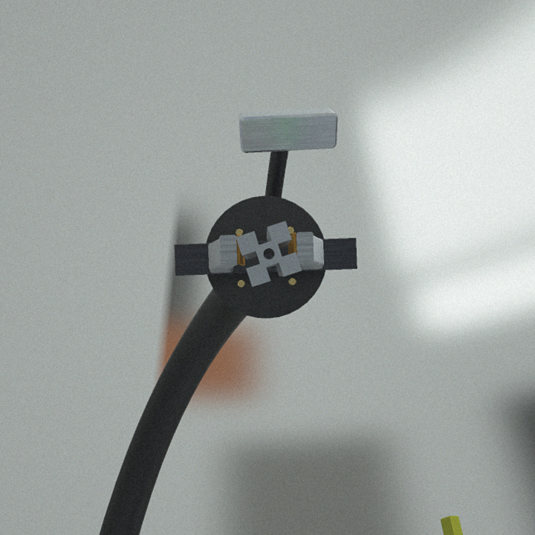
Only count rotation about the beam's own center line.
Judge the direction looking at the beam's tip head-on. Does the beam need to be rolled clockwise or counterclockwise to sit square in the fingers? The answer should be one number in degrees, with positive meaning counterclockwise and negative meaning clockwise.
-16
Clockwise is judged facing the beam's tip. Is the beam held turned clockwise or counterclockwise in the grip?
Counterclockwise
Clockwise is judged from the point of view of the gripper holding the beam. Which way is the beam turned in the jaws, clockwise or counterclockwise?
Clockwise
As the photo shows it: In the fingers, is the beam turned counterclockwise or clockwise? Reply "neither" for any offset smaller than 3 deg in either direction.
Counterclockwise
